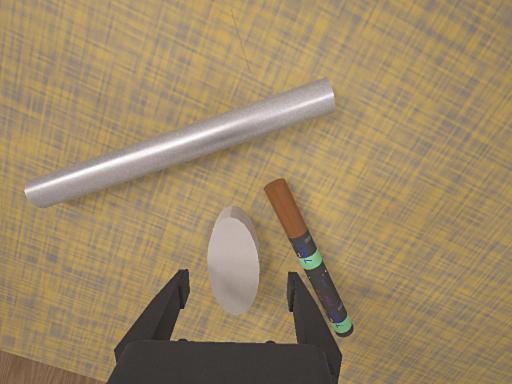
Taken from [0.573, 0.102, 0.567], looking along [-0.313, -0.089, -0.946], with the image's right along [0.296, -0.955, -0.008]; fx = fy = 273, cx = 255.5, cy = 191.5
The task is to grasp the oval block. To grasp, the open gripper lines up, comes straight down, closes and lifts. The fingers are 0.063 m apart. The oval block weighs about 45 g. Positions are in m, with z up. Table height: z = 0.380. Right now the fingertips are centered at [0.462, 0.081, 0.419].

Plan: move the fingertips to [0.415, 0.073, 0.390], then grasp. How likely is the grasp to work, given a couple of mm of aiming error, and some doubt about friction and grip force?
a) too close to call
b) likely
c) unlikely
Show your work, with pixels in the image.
Open fingertips: [194, 306] and [272, 308]
Their height above the table: 0.010 m
Way in: clear.
The fingers overlap it by 0.012 m from their tips.
They meet a corner or a slope.
That's too steep for friction to hold.
Answer: c
